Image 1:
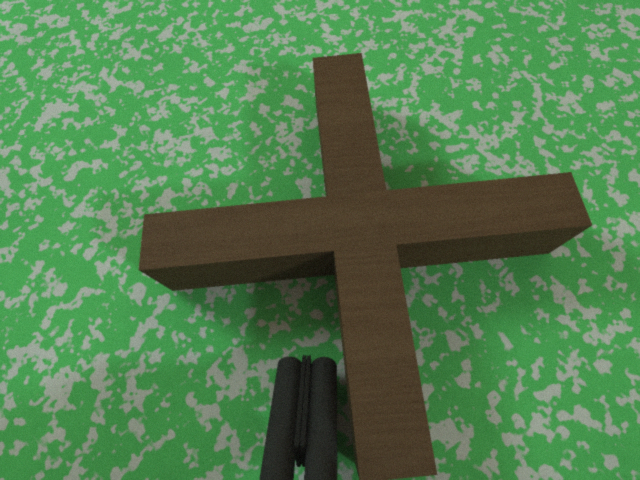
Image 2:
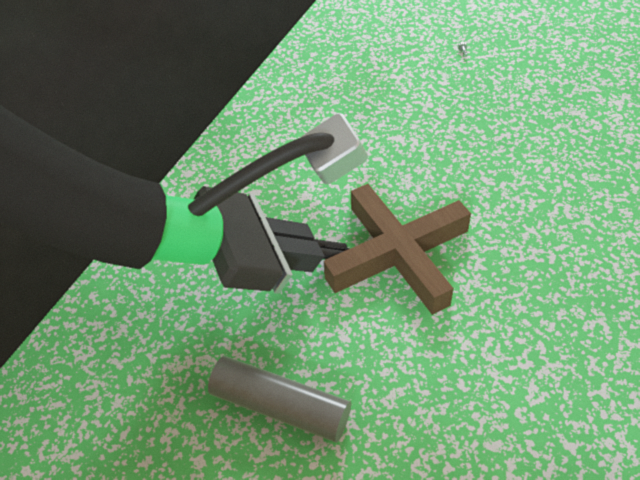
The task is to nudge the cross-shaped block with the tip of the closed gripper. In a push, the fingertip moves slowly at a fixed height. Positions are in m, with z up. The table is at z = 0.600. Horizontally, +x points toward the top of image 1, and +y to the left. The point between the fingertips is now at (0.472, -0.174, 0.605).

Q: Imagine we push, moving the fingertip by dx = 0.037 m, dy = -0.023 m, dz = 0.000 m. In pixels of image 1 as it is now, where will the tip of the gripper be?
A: (368, 264)

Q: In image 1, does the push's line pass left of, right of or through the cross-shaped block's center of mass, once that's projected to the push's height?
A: Right of it

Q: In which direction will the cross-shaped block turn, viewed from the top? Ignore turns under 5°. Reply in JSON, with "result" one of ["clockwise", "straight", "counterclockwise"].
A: {"result": "counterclockwise"}

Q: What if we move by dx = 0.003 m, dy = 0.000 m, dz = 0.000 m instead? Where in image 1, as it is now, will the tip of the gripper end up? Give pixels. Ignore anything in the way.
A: (307, 357)

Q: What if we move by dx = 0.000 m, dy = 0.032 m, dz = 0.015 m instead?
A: (203, 362)
